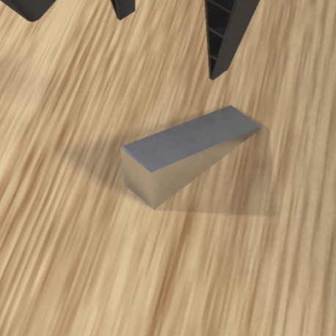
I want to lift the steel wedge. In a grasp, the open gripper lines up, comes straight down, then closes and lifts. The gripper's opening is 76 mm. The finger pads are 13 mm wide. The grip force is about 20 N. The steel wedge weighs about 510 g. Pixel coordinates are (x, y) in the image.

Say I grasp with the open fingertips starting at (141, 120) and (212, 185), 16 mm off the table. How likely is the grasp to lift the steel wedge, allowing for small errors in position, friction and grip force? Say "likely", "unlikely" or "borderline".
likely
